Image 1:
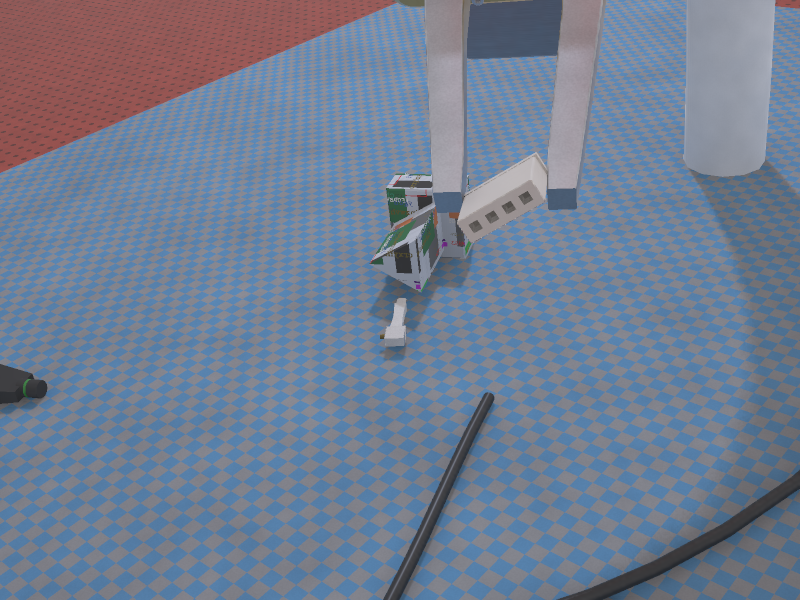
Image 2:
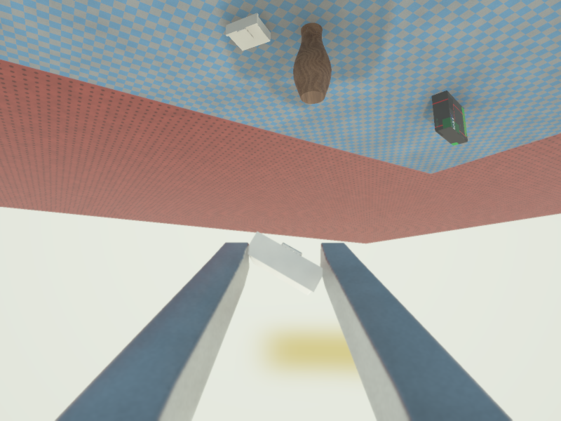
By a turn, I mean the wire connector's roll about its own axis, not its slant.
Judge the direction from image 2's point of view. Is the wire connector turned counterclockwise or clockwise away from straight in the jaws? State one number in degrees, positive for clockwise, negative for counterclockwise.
30

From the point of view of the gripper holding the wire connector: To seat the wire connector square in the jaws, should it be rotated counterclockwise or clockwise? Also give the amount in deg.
counterclockwise, 30 degrees

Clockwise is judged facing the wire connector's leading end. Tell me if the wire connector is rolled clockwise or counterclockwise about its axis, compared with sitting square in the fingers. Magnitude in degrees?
counterclockwise, 30 degrees

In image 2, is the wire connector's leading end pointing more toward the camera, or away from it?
away

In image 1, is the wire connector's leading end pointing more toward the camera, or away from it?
toward

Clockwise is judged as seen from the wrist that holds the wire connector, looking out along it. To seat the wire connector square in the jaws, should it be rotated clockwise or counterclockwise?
counterclockwise
